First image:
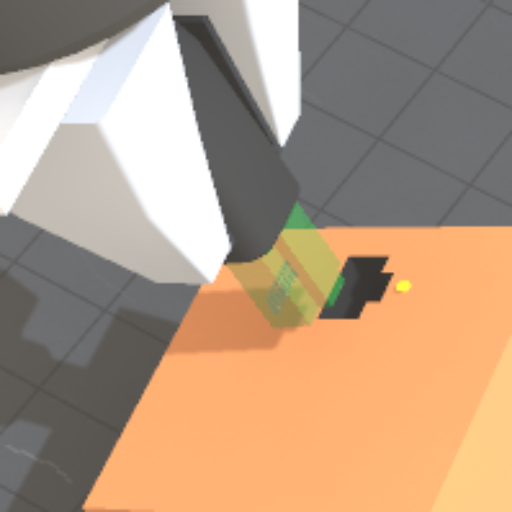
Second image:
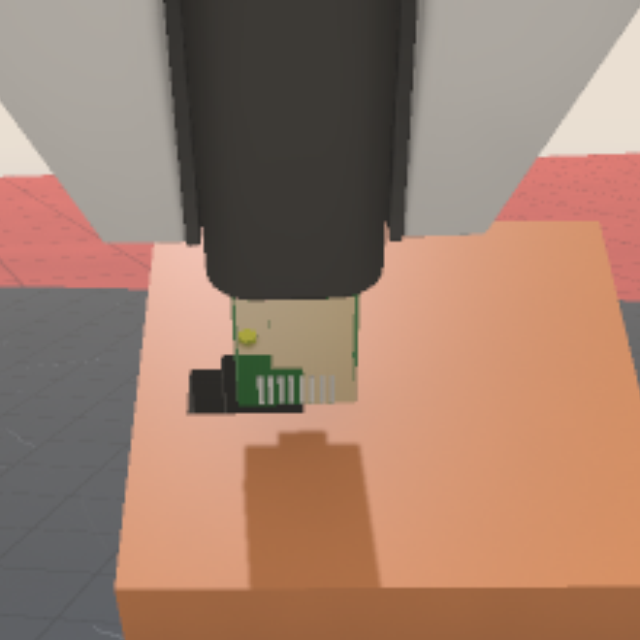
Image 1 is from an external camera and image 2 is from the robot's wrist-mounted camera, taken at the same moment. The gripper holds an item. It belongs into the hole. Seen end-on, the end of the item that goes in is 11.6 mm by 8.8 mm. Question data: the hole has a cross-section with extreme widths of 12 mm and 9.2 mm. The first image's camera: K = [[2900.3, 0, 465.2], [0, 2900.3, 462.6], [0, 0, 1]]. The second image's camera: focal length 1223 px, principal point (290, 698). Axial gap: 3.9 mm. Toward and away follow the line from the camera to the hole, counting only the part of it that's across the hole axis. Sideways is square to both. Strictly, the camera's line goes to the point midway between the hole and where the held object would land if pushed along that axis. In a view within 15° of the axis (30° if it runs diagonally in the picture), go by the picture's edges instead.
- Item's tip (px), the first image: (307, 296)
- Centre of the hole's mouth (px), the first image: (353, 287)
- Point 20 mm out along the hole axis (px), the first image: (292, 189)
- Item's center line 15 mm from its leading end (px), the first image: (255, 224)
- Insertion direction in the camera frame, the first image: [0.39, 0.63, 0.67]
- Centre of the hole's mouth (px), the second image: (245, 390)
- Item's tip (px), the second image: (296, 382)
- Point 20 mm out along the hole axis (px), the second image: (236, 219)
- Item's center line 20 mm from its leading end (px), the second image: (293, 210)
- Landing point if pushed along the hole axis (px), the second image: (296, 412)
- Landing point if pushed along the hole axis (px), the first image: (319, 315)
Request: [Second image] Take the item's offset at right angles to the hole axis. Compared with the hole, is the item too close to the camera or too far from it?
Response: Too close
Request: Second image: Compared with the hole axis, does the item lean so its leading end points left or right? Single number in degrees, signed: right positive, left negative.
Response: 0
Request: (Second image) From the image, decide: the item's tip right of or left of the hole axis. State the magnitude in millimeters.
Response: 5.2 mm right
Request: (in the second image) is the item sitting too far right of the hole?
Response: yes
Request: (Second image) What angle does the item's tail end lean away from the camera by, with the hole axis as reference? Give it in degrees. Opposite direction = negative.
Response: -4
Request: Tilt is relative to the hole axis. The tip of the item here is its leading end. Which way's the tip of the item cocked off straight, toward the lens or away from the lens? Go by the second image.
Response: Away
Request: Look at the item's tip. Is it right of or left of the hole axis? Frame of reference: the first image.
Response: Left
